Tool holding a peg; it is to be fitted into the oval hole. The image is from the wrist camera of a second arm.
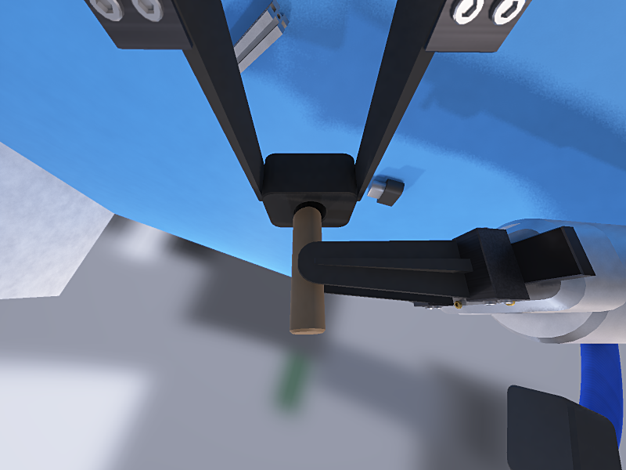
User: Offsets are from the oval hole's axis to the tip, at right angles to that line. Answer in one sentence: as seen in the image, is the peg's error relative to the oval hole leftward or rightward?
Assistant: Its error is leftward.

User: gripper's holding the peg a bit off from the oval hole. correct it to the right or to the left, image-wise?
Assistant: to the right

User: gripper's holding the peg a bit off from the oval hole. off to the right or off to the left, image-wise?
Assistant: to the left

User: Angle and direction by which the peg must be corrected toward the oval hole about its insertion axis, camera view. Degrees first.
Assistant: 8° counterclockwise

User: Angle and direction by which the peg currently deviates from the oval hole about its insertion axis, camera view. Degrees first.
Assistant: 8° clockwise

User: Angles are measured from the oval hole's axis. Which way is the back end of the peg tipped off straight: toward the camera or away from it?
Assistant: The back end is tipped toward the camera.
